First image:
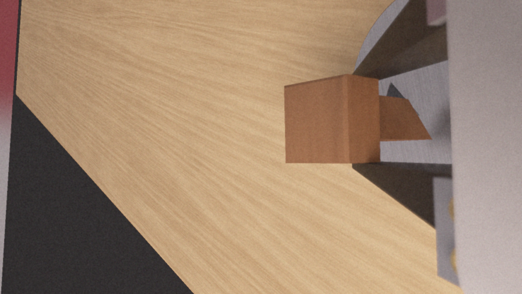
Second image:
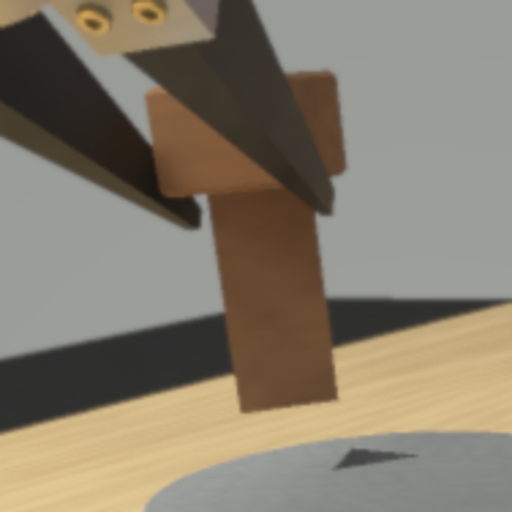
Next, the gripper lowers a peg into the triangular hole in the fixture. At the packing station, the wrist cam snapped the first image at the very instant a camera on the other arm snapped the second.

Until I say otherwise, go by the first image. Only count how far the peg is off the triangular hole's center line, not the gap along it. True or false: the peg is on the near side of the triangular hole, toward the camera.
True
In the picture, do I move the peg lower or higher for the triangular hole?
Move it higher in the picture.
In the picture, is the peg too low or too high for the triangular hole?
It's too low in the picture.
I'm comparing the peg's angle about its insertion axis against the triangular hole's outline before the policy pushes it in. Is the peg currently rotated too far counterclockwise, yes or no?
No.
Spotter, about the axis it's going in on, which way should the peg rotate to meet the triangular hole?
Counterclockwise
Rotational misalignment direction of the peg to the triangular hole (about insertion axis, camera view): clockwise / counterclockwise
clockwise
